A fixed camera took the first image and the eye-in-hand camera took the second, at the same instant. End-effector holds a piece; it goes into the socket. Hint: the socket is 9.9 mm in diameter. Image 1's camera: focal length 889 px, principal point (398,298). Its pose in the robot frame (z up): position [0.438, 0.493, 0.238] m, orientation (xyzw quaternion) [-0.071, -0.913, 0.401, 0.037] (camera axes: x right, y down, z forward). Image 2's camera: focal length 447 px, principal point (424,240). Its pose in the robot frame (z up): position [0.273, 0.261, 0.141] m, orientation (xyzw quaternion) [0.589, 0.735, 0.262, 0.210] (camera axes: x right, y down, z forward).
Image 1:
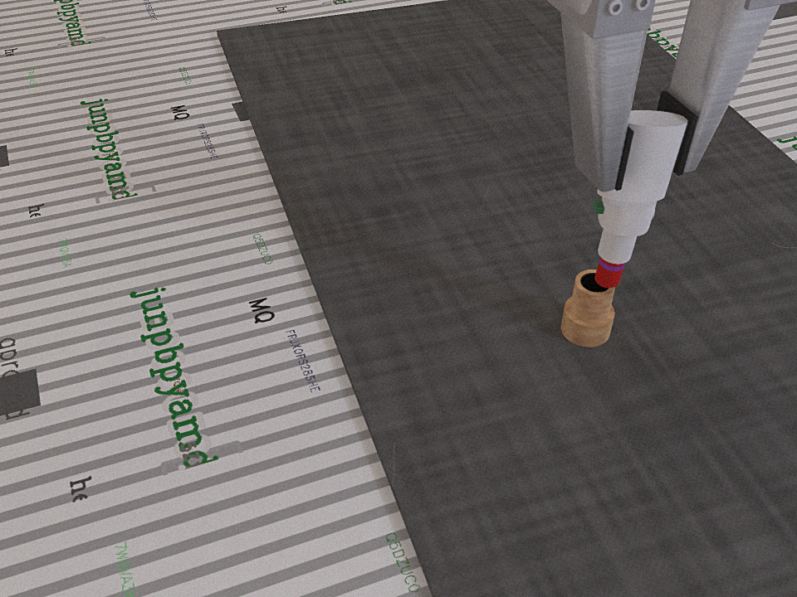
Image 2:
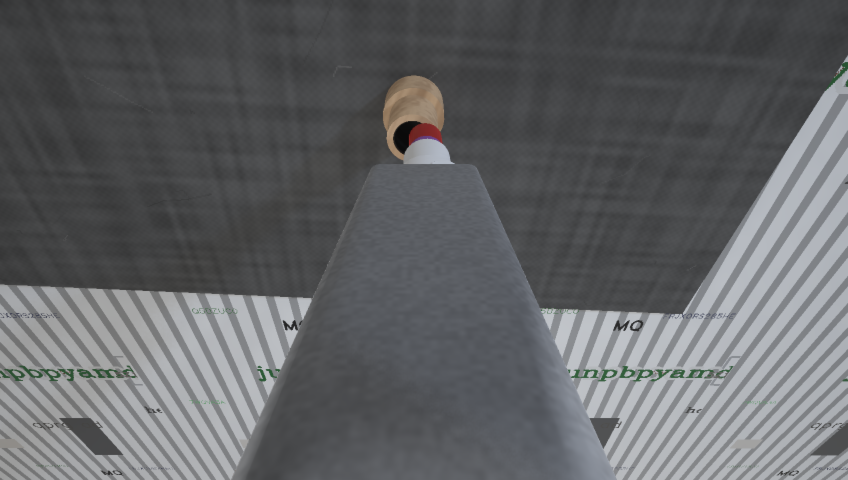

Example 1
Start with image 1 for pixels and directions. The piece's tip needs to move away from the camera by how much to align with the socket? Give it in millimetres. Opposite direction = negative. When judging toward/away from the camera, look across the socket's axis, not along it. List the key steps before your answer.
Image 1: leading end at (606,280), socket at (595,282)
Image 2: leading end at (425,137), socket at (412,139)
Let g be the gap along the axis, d the offset away from image 1's camera, and s the offset to the right in image 1
s ≈ 3.7 mm
In image 1 it looks 1.6 mm out along the axis: 0.76 g + 0.64 d = 1.6
In image 2 it looks -0.5 mm out along the axis: 0.45 g - 0.52 d - 0.72 s = -0.5
Solving: g = 3.2 mm, d = -1.4 mm
Answer: 1.4
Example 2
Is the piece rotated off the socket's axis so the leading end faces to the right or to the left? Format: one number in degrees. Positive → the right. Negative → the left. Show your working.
Leading end at (606,280)
50 mm back along its center line: (639,162)
If it were straight, that would be at (633,160)
The difference has a component of 6.1 px to the right
At about 3.28 px/mm, that's 6.1 / 3.28 = 1.9 mm
Its rear end leans asin(1.9 / 50) = 2° that way, so its leading end points to the left
Answer: -2
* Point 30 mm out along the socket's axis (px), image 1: (609,215)
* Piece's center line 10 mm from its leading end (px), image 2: (426,155)
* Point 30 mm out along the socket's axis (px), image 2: (410,201)
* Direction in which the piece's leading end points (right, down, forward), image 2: [-0.03, -0.61, 0.79]
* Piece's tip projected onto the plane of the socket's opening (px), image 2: (425,132)
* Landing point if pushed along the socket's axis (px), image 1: (605,287)
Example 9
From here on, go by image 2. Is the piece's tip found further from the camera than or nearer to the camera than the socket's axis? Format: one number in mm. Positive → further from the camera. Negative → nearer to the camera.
-2.1
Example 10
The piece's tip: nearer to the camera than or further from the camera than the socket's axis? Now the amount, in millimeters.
2.1 mm nearer
